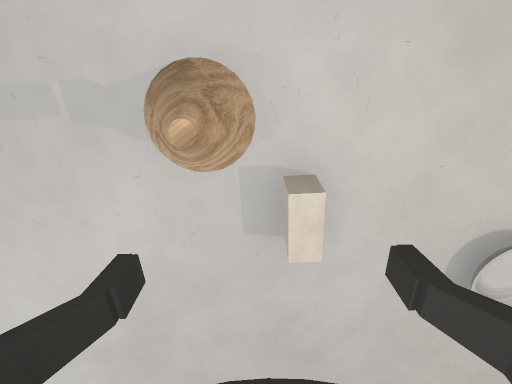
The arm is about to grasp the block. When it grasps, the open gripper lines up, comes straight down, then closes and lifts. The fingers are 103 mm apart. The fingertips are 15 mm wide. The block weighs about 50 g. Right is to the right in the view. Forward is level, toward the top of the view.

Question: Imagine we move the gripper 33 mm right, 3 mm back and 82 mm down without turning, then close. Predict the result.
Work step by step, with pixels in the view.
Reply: Open fingertips: (235, 194) and (379, 189)
Their height above the table: 30 mm
Way in: clear.
The fingers overlap it by 6 mm from their tips.
Width at the pads: 25 mm
Once gripped, the pads press on it head-on.
Weight: about 50 g
Center of mass: (302, 217), 27 mm horizontally from the middle of where it's gripped
The pads can hold that.
Answer: It's held firmly, and lifts cleanly.
